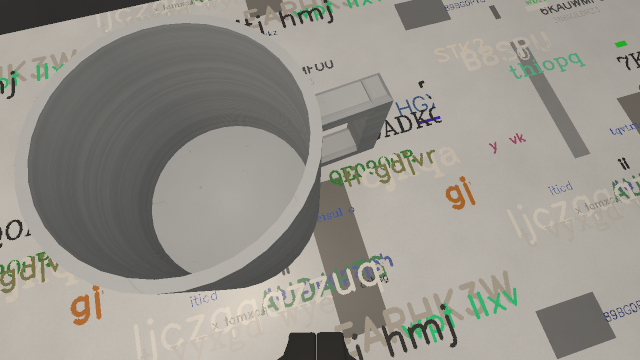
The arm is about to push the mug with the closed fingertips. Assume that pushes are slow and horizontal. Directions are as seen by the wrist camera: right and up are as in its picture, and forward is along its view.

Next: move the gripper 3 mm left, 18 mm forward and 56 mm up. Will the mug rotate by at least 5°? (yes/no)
yes

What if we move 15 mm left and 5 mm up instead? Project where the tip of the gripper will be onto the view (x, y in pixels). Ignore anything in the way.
[280, 345]
